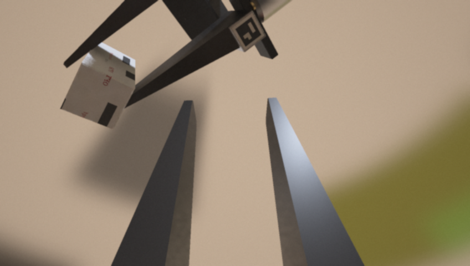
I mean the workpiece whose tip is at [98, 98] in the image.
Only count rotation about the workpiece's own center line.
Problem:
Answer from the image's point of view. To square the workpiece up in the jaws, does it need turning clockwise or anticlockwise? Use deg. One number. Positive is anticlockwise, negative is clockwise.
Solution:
-24

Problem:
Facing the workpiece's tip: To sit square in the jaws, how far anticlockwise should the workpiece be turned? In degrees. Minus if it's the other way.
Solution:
-24

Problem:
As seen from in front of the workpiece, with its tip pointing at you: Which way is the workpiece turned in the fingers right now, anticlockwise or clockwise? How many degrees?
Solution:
Anticlockwise, 24°

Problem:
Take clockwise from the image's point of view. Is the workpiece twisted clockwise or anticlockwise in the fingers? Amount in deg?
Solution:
Anticlockwise, 24°
